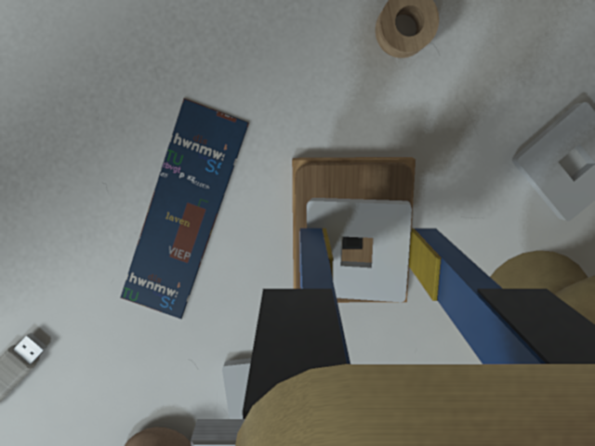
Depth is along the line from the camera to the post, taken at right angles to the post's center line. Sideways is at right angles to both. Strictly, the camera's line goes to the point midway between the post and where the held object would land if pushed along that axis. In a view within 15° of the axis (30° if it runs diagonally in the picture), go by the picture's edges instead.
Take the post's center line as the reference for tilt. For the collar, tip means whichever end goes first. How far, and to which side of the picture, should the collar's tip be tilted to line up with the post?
9° to the left
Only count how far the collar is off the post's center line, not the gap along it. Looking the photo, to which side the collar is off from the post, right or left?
Right
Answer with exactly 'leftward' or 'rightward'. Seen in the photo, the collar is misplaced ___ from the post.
rightward
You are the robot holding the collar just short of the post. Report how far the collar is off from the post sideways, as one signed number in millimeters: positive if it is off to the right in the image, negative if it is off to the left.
+1 mm
